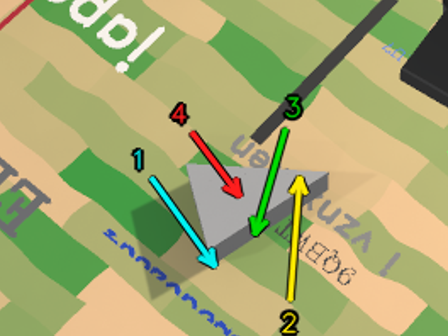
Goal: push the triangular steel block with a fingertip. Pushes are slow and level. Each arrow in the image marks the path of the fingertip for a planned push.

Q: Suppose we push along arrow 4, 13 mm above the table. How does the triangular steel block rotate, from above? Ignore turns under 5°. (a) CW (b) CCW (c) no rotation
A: b
